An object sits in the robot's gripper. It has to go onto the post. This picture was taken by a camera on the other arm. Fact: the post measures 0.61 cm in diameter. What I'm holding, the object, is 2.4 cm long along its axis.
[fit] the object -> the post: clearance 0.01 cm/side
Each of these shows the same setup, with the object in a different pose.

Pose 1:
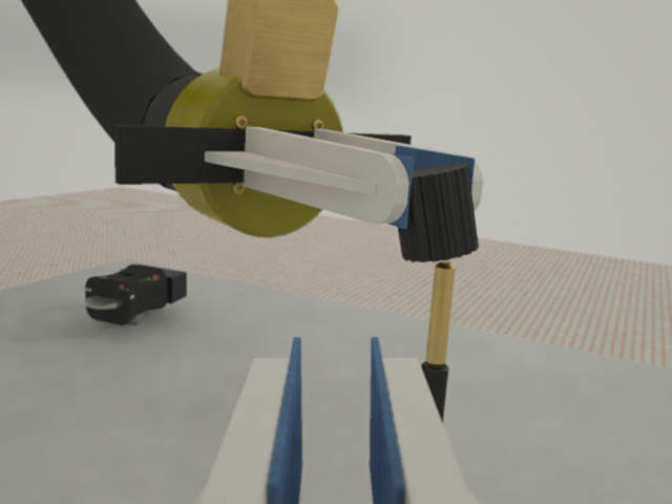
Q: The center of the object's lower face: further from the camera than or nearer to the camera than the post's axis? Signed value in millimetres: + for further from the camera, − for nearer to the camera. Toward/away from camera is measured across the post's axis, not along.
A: -1.8

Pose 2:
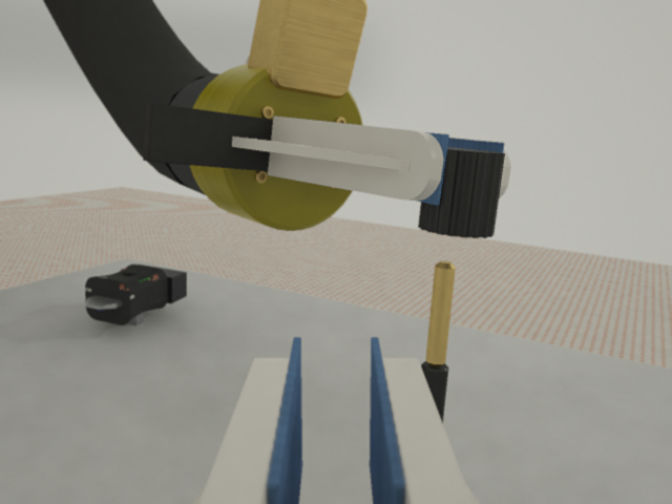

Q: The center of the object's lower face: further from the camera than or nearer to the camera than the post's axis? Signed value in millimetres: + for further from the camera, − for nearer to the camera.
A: 3.4

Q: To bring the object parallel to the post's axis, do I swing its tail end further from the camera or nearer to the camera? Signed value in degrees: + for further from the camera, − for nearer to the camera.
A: -1

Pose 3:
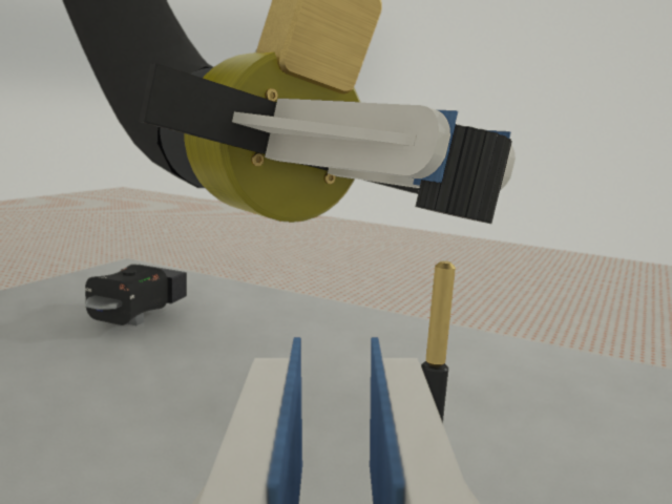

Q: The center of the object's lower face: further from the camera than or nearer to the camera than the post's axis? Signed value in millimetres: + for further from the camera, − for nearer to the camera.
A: -2.4

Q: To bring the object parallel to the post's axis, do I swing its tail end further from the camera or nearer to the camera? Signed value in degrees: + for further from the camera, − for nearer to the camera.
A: -10

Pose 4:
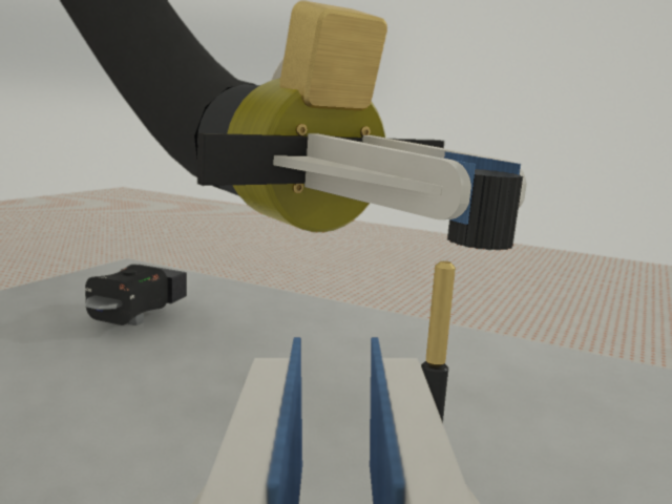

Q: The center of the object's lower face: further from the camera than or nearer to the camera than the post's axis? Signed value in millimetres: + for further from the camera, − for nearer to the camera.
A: 32.8

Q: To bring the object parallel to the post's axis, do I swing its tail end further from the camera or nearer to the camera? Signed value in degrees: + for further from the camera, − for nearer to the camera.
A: 0
